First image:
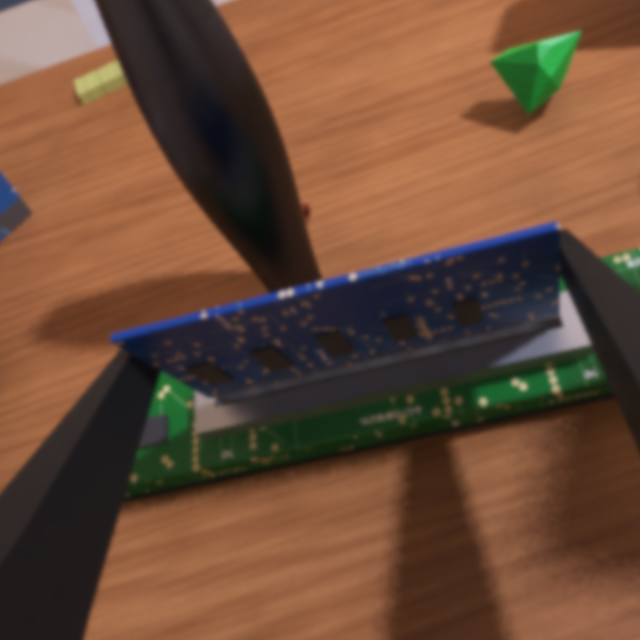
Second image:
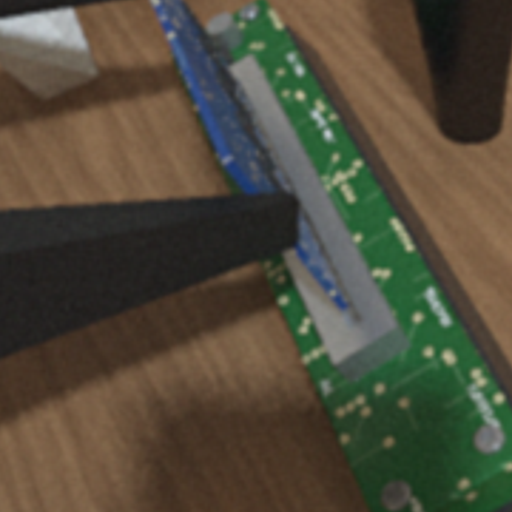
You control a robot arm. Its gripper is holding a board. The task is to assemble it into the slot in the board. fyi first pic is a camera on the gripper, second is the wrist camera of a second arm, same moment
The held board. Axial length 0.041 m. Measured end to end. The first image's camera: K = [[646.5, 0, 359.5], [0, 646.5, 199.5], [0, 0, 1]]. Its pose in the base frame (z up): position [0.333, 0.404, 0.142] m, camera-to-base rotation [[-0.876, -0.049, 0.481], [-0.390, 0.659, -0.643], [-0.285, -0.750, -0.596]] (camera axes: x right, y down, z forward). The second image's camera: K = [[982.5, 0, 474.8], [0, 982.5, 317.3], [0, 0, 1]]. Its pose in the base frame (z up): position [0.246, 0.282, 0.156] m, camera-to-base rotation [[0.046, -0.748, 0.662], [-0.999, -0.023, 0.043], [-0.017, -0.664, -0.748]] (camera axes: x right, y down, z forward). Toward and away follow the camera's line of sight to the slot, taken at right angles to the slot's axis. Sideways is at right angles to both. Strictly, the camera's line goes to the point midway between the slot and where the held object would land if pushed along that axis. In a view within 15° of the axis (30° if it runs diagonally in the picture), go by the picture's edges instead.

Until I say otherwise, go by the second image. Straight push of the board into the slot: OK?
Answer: Yes. It's lined up and straight, so guide it straight in.
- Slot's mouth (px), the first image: (382, 362)
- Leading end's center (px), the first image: (377, 356)
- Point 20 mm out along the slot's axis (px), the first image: (360, 333)
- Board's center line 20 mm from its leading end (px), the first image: (354, 325)
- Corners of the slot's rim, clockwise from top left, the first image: (217, 395), (556, 316), (560, 327), (218, 406)
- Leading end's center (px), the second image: (278, 173)
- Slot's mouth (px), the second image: (286, 187)
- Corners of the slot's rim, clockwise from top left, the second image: (229, 84), (239, 78), (360, 318), (347, 326)
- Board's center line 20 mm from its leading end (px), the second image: (227, 104)
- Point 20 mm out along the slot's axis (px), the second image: (237, 121)
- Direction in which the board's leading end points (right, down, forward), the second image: [0.32, 0.52, 0.79]
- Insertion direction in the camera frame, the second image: [0.31, 0.52, 0.79]
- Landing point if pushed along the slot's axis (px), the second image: (287, 186)
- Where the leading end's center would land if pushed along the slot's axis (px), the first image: (381, 361)
